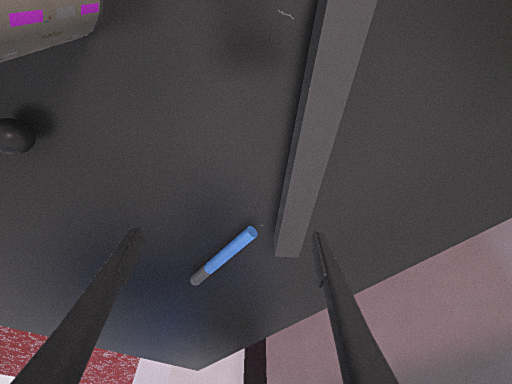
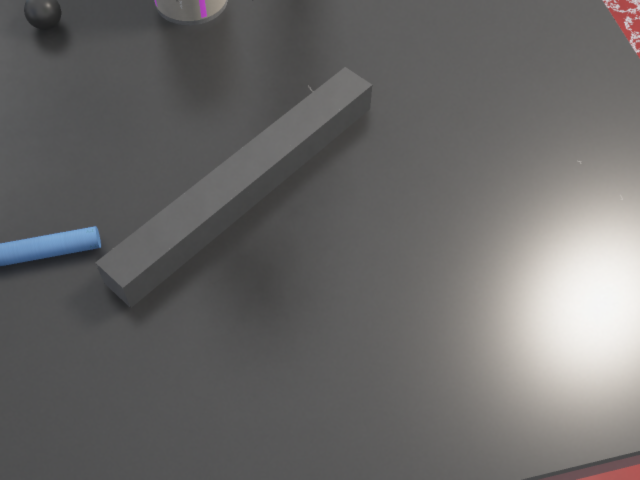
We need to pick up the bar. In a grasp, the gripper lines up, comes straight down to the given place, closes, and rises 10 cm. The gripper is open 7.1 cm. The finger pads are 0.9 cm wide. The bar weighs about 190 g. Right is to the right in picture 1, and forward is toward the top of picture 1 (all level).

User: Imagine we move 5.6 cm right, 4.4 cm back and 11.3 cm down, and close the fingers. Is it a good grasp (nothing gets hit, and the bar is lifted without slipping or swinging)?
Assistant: No

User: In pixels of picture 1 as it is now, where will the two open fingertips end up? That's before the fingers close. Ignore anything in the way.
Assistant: (266, 169) and (347, 170)

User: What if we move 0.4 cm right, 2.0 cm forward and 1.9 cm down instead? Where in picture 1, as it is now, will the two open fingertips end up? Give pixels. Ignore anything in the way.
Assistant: (154, 168) and (320, 172)

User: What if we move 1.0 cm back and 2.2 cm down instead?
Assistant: (163, 214) and (302, 217)
